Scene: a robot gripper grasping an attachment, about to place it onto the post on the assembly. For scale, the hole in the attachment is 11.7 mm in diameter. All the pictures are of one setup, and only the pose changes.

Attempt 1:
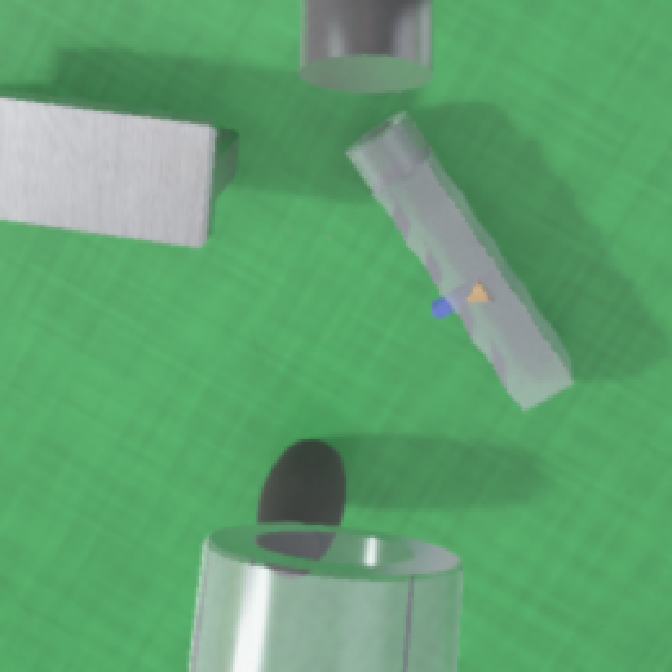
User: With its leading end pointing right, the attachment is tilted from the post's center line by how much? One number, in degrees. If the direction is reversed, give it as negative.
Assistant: 4.2
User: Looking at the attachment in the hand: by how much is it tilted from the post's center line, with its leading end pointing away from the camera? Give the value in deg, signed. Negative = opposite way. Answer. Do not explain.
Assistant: -2.0
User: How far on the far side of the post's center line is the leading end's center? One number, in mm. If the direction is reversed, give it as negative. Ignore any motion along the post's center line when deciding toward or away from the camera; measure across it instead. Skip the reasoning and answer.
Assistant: -1.9

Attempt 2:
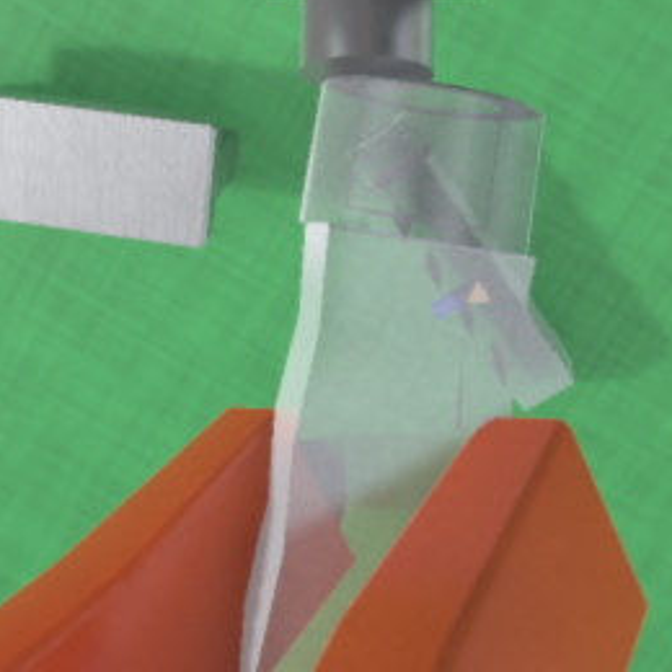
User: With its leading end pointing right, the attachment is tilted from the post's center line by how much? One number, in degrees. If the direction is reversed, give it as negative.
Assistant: 8.3
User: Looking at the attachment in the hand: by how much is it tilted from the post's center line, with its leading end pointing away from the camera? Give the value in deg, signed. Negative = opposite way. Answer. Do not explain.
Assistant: -6.6
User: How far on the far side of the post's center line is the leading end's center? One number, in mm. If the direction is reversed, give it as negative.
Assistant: 0.2
